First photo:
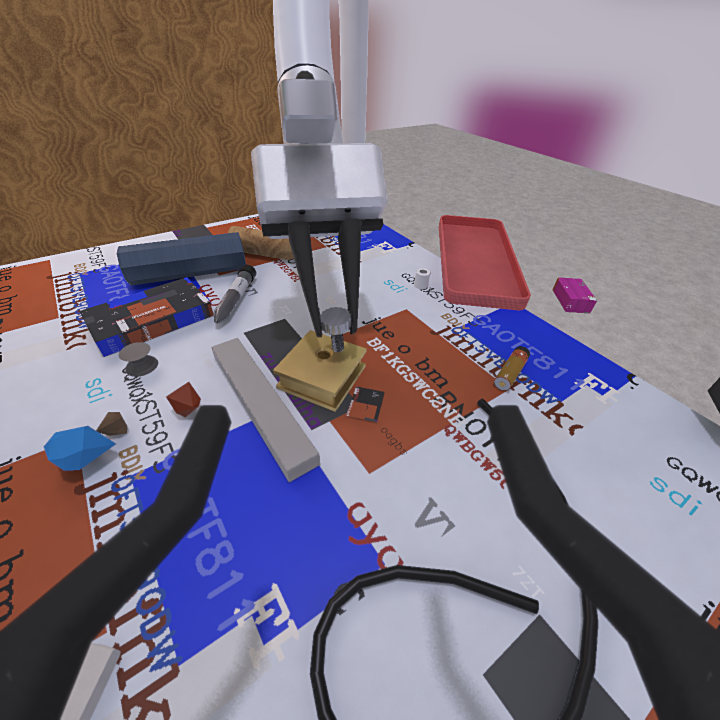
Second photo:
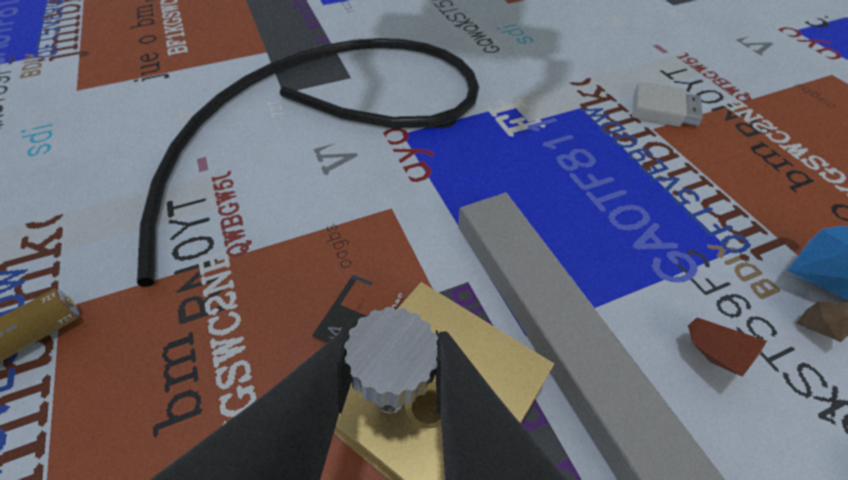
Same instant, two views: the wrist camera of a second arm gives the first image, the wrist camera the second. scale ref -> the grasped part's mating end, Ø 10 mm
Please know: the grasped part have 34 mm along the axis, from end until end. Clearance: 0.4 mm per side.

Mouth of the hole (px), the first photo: (324, 353)
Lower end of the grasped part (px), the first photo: (338, 348)
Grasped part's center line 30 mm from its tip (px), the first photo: (335, 320)
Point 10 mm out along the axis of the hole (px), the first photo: (323, 343)
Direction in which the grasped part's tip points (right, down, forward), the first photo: [0.03, 0.71, 0.70]
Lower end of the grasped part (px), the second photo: (390, 397)
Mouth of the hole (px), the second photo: (428, 404)
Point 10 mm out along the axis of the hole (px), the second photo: (429, 392)
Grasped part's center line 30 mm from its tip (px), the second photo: (392, 354)
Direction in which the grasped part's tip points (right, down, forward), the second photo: [-0.07, 0.64, 0.77]
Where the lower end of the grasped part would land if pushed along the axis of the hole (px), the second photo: (390, 402)
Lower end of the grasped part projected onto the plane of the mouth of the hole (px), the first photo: (338, 352)
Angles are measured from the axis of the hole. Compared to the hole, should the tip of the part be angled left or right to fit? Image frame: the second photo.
Right.
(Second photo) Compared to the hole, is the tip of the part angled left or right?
Left.
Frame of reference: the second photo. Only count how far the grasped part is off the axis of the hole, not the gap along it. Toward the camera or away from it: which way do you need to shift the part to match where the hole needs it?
Toward
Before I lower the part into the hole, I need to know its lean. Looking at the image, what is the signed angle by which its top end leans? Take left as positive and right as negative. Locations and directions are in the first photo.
4°
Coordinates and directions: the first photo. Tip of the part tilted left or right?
Right
